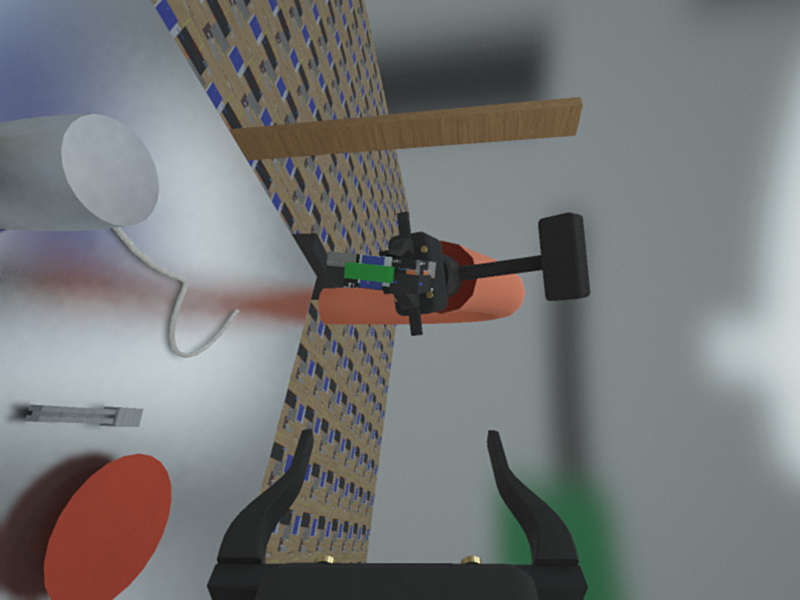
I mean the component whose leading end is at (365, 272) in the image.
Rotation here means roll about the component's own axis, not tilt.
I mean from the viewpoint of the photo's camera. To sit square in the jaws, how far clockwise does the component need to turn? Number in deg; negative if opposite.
-13

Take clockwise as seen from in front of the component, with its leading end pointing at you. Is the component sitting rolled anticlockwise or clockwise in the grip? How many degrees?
13 degrees clockwise
